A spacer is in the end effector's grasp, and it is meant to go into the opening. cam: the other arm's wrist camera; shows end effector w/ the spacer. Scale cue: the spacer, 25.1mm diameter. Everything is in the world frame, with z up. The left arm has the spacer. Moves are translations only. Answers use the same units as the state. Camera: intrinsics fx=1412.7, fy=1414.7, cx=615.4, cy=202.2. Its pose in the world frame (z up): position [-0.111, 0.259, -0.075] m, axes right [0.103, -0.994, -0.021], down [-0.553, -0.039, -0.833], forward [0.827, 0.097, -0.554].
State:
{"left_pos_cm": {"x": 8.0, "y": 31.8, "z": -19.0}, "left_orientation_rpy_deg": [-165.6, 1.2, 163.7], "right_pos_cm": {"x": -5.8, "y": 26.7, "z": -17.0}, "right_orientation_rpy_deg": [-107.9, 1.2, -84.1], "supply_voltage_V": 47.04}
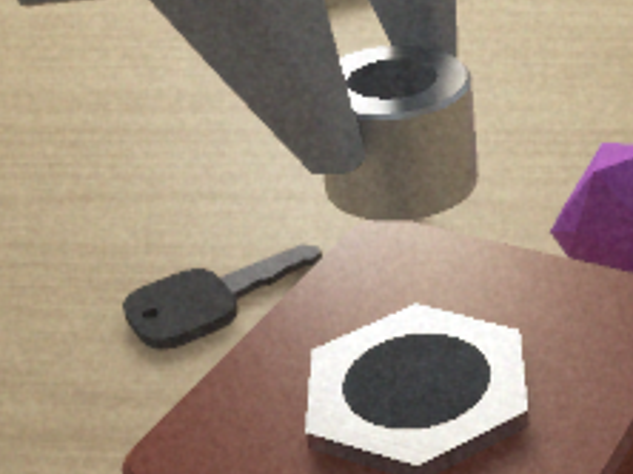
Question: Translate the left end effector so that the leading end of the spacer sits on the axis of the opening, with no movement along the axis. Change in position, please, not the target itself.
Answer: {"x": -1.0, "y": -0.1, "z": 0.0}
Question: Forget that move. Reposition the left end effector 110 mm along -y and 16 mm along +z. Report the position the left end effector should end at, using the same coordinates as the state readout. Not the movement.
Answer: {"x": 8.0, "y": 20.8, "z": -17.4}
